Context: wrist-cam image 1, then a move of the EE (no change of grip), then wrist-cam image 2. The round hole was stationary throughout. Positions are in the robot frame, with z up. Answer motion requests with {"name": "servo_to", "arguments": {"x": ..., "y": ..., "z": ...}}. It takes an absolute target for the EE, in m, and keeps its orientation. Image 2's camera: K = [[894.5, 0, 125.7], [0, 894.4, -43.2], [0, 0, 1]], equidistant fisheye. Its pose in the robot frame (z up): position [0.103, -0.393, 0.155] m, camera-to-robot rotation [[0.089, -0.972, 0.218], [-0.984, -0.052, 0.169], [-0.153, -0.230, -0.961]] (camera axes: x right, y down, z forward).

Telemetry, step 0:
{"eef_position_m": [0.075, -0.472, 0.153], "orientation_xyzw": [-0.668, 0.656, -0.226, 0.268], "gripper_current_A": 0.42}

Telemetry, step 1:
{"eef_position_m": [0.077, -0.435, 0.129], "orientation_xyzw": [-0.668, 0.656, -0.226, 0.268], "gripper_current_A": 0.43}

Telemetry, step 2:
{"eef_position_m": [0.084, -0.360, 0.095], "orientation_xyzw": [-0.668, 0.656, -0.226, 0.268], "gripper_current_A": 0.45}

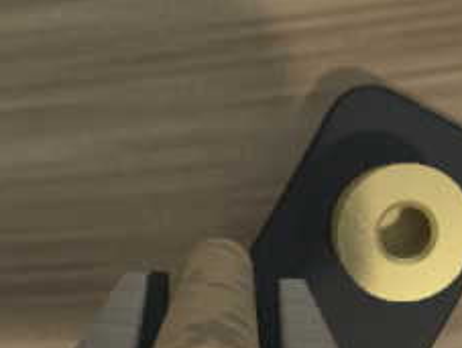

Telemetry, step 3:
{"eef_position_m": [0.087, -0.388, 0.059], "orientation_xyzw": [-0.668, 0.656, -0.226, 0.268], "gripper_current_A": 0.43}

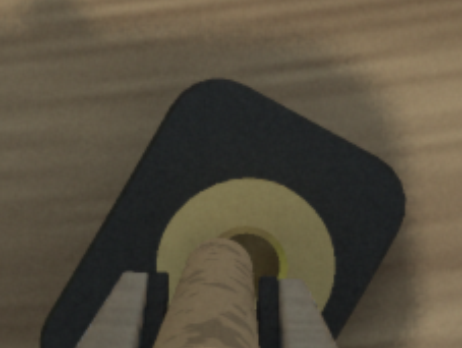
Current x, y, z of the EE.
[0.087, -0.388, 0.059]
